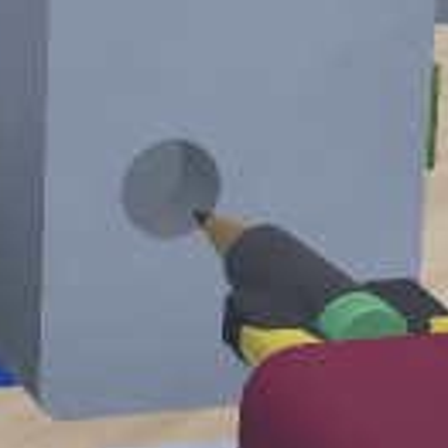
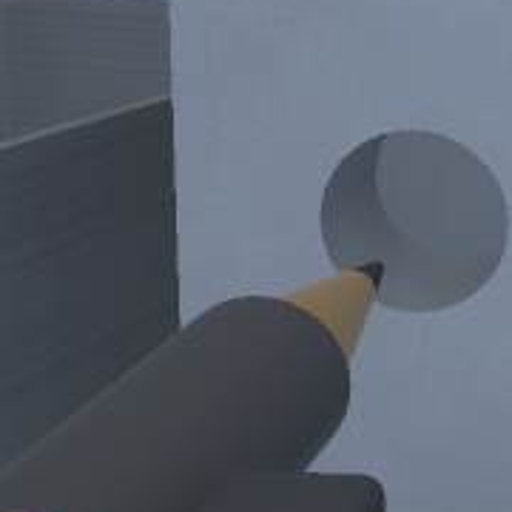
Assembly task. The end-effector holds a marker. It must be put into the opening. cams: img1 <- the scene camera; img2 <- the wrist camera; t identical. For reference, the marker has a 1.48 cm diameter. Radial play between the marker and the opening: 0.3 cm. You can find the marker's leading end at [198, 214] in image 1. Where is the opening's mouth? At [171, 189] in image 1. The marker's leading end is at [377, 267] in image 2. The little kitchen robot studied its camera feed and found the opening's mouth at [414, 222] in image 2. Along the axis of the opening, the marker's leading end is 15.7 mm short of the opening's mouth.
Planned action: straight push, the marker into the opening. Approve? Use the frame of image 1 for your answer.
Yes. It's lined up and straight, so slide it straight in.
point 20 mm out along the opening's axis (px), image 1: [205, 215]
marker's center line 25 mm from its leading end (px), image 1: [243, 248]
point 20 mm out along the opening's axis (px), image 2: [364, 270]
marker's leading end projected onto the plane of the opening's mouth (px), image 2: [415, 229]
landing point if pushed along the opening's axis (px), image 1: [171, 193]

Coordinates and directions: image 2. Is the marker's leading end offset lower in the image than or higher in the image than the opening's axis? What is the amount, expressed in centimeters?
0.1 cm lower

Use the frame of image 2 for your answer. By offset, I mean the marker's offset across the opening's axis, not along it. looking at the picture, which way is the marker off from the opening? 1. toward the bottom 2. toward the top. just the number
1
